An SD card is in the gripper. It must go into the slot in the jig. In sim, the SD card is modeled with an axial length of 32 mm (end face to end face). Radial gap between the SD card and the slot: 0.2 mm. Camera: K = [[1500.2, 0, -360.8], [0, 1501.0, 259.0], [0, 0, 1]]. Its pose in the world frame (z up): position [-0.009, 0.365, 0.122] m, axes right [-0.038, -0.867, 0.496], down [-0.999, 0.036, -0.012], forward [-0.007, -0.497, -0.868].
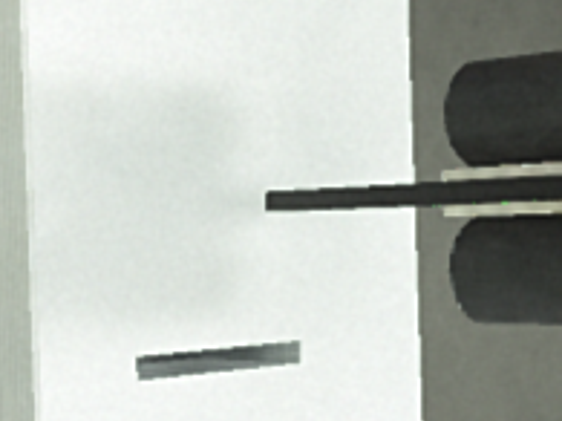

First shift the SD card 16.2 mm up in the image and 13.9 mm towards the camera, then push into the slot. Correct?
Not yet. That move goes the wrong way. Shift the SD card 16.2 mm down in the image and 13.9 mm towards the camera. Then guide it straight in.

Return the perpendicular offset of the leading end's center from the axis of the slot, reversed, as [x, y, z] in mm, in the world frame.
[-15.6, 14.5, 0.0]

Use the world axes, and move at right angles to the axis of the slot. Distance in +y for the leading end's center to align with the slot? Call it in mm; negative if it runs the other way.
+14.5
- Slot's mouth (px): (221, 360)
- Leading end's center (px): (340, 200)
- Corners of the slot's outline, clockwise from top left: (135, 356), (300, 340), (301, 363), (136, 381)
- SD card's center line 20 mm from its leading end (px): (539, 190)
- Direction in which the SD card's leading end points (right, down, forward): [-0.50, 0.01, 0.86]
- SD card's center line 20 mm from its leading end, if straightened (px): (538, 189)
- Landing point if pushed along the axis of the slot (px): (310, 201)
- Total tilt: 0°
